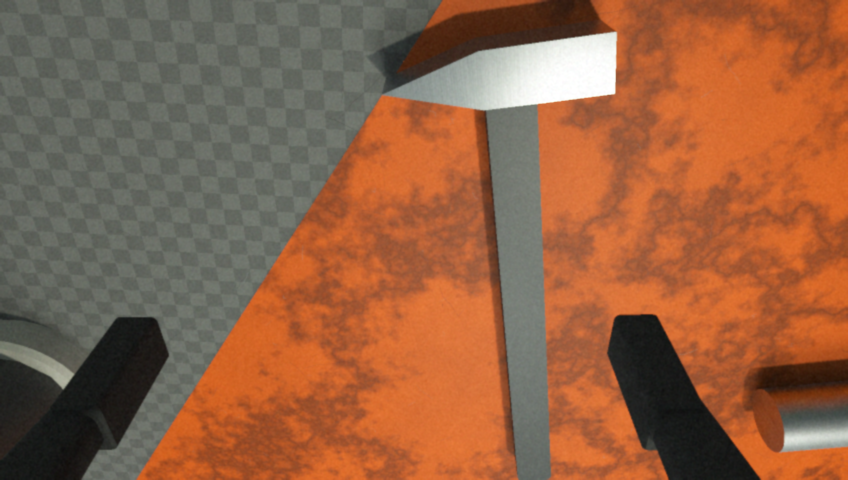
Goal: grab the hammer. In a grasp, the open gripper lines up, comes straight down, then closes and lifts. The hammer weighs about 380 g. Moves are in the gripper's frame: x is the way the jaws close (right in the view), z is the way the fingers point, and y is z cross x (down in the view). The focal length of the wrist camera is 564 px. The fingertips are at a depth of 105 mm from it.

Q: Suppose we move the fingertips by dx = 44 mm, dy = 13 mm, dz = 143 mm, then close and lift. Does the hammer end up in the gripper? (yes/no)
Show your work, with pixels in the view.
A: Open fingertips: (419, 128) and (622, 125)
Their height above the table: 26 mm
Way in: clear.
Between the pads: nothing. They close 8 mm short of it.
Answer: no
